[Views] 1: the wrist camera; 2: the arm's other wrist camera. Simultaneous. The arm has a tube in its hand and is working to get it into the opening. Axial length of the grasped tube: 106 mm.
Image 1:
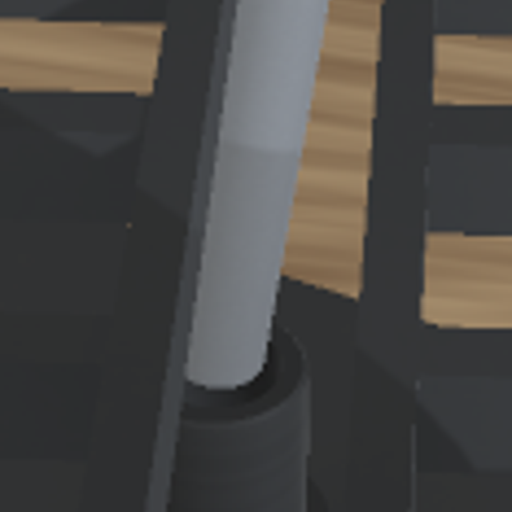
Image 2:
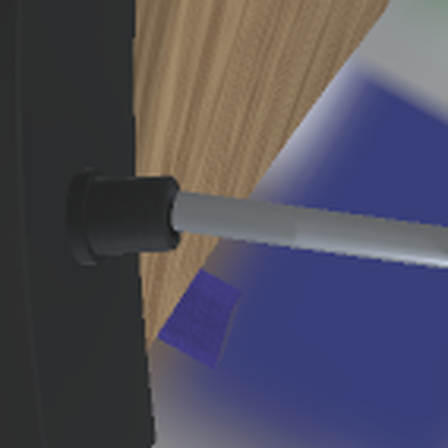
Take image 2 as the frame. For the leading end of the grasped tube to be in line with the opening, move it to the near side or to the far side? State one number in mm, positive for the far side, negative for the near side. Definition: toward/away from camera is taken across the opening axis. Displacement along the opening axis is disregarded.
-0.5
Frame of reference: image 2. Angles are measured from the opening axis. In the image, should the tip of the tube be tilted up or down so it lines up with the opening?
down
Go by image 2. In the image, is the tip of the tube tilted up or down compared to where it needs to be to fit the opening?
up
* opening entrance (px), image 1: (219, 366)
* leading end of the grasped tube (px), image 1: (217, 352)
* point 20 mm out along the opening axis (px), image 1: (219, 164)
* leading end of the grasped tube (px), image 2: (178, 210)
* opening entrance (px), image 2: (173, 213)
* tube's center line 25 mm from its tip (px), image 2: (297, 227)
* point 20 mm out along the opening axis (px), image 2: (270, 209)
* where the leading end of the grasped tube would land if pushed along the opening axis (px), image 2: (174, 210)
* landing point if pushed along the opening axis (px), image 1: (217, 360)
